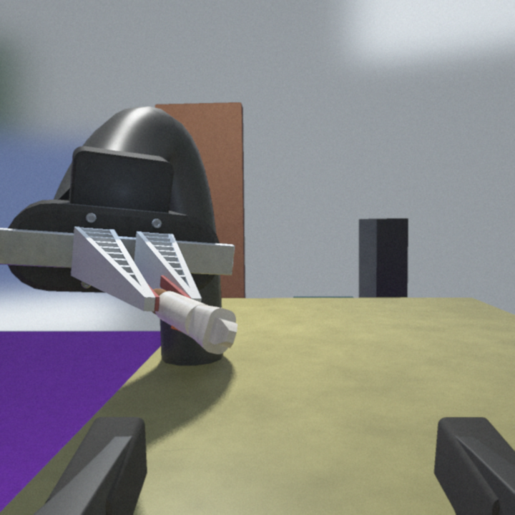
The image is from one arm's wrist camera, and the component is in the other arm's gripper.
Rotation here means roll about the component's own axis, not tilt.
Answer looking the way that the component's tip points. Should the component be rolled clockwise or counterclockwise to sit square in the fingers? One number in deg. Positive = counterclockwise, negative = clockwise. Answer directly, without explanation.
-14
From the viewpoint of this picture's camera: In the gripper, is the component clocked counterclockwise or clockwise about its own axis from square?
clockwise
